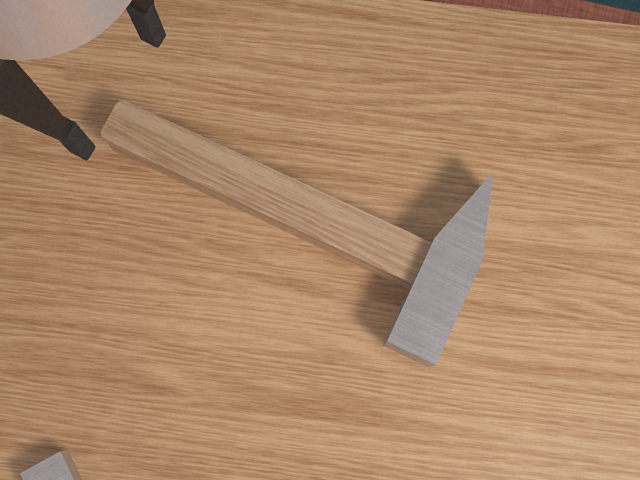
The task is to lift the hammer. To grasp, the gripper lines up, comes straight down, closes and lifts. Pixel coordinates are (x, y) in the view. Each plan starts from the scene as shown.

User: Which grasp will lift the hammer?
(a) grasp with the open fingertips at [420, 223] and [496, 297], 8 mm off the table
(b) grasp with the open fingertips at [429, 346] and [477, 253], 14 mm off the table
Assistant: (a)

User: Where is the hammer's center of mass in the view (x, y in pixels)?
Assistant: [422, 272]
